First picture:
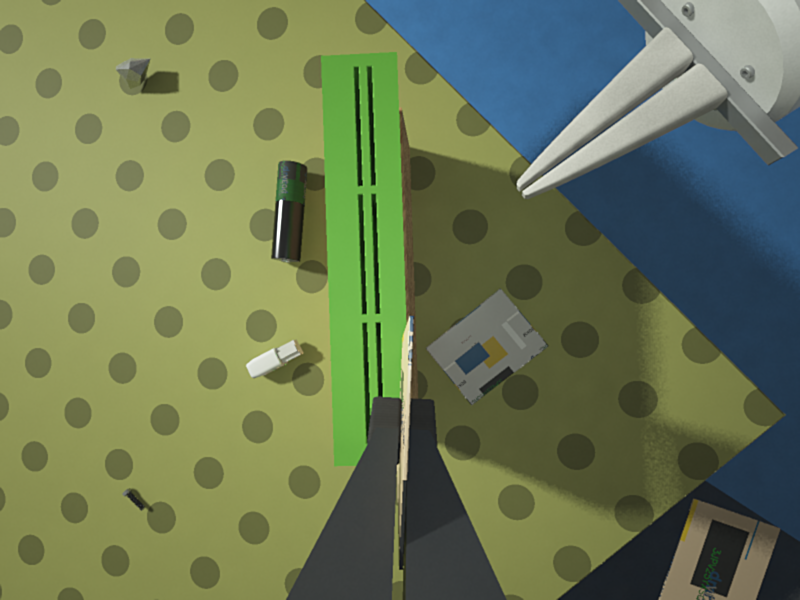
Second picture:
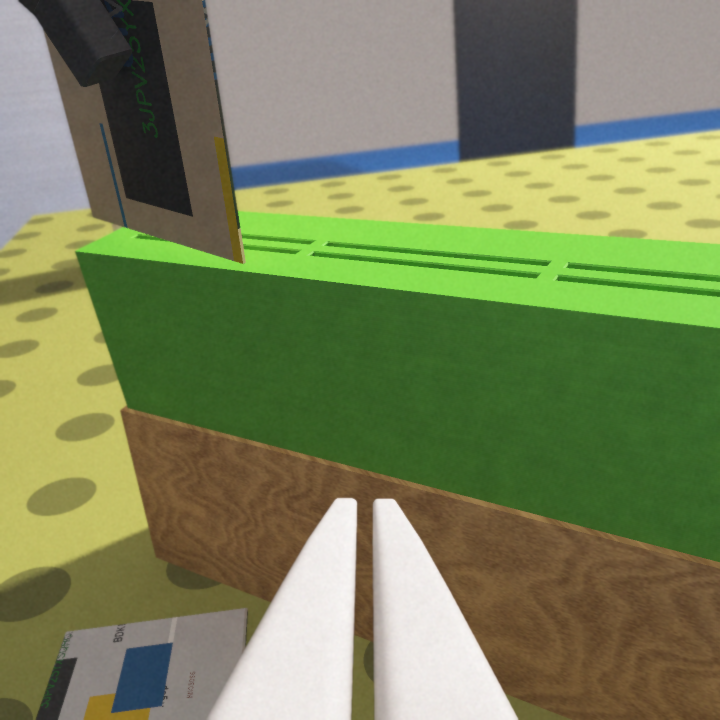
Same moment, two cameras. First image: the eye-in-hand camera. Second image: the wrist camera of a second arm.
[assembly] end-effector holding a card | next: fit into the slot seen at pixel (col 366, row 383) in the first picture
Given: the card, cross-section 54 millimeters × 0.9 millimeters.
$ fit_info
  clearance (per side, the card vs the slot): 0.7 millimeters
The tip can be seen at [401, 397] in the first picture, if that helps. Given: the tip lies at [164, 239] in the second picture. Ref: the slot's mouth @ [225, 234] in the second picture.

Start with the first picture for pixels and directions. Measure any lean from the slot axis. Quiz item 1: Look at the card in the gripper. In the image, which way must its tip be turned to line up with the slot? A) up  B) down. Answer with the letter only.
A

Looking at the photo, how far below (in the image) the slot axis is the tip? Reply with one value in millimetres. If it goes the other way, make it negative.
5

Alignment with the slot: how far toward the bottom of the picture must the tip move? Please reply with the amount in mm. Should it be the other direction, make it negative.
-5

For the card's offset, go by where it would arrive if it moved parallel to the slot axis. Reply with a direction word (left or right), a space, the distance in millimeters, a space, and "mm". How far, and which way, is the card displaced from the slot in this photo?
right 16 mm

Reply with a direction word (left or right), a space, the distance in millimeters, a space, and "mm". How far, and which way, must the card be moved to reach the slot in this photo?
left 16 mm

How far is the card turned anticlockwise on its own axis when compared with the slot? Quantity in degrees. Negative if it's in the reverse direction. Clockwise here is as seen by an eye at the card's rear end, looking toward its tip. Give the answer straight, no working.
-5

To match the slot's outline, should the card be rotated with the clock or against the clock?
against
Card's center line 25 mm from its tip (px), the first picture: [401, 404]
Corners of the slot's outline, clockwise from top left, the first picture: [362, 323], [367, 323], [371, 443], [366, 443]
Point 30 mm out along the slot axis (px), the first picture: [358, 398]
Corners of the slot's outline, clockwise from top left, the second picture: [147, 229], [153, 226], [314, 240], [309, 243]
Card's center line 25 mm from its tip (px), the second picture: [142, 140]
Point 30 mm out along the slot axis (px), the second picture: [198, 117]
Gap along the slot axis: 4 mm
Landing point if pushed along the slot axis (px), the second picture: [168, 255]
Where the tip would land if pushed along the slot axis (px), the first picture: [401, 395]

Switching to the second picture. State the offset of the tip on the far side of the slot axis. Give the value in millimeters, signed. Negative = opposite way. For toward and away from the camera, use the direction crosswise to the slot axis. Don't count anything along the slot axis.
-6

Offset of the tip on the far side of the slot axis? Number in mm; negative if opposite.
-6

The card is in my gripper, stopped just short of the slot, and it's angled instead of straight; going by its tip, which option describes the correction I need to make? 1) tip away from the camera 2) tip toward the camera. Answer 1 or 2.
2
